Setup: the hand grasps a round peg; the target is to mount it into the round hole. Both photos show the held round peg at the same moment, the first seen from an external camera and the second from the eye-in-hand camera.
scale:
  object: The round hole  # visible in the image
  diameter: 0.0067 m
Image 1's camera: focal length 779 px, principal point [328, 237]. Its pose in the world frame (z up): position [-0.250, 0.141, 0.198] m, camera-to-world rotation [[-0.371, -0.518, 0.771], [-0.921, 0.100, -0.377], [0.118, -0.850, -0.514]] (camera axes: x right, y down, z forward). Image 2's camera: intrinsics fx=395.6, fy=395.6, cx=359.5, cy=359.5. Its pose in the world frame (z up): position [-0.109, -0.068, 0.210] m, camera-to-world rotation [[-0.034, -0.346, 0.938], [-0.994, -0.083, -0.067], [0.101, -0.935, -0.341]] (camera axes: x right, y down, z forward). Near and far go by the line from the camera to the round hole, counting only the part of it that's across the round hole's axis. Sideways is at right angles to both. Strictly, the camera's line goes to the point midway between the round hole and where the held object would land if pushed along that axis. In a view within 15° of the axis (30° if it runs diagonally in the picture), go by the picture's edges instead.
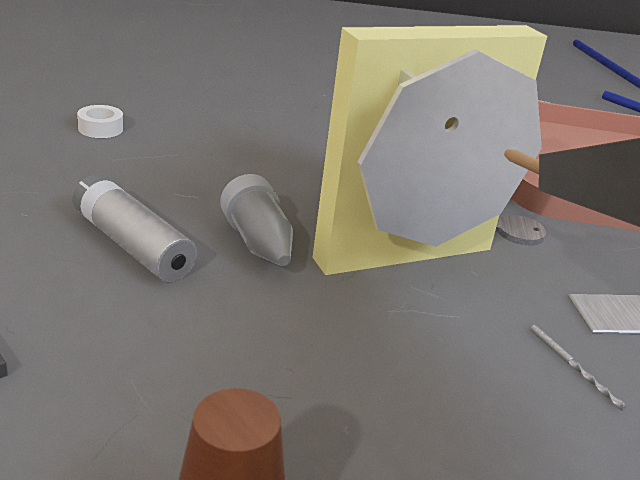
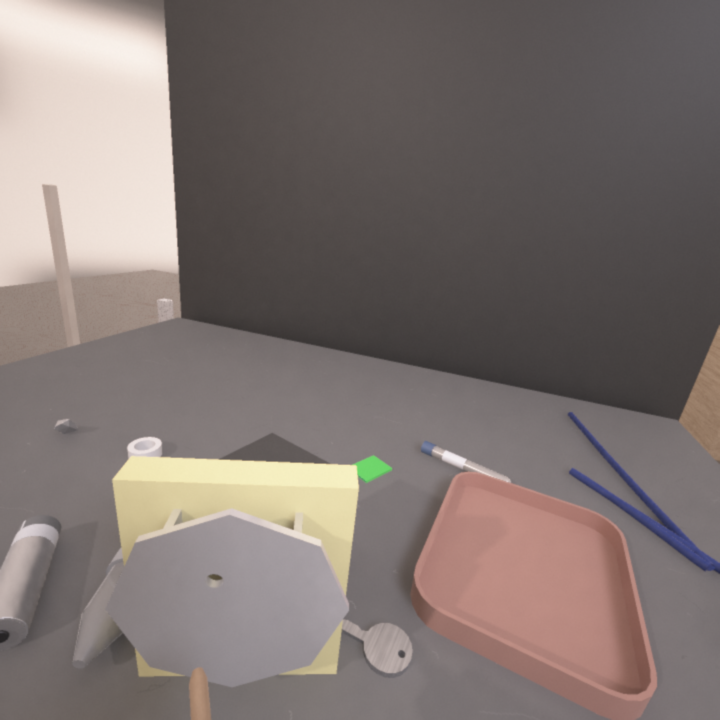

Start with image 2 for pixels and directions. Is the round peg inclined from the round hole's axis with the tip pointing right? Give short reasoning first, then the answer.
Tip at [197, 671]
10 mm back along its center line: [200, 708]
If it were straight, that would be at [185, 711]
The difference has a component of 13.1 px right
At about 3.81 px/mm, that's 13.1 / 3.81 = 3.4 mm
Its tail end leans asin(3.4 / 10) = 20° that way, so its tip points left
Answer: no
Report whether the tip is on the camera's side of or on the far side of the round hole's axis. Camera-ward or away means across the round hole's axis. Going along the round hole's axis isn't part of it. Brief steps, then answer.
Image 2: tip at [197, 671], round hole at [214, 580]
Image 1: tip at [506, 152], round hole at [451, 124]
Let g be the gap along the axis, d the offset away from image 2's camera, and s the offset to the right in image 2
s ≈ 3.1 mm
In image 2 it looks 22.8 mm out along the axis: 0.77 g + 0.64 d - 0.01 s = 22.8
In image 1 it looks -4.1 mm across the axis (down is positive): 0.94 d - 0.34 s = -4.1
Solving: g = 32.3 mm, d = -3.2 mm
Answer: camera's side
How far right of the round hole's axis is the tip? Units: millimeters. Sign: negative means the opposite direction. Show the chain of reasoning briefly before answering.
Tip at [197, 671], round hole at [214, 580]
Gap along the axis ≈ 32.3 mm
Pushed straight in, it lands at [224, 576]
Its miss has a component of 8.7 px right
Scale that way ≈ 2.78 px/mm
Offset = 8.7 / 2.78 = 3.1 mm
Answer: 3.1
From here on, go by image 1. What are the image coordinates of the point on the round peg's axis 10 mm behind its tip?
[528, 162]
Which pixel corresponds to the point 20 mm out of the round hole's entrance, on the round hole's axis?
[478, 145]
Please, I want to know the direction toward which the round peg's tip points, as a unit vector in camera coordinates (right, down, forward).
[-0.70, -0.44, 0.56]
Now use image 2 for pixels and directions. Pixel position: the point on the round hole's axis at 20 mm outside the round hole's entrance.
[197, 635]
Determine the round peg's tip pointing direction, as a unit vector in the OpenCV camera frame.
[-0.42, -0.35, 0.84]
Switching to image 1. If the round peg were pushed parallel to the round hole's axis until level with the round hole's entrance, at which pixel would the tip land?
[460, 118]
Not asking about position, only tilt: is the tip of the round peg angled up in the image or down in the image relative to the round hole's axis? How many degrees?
down, 11°
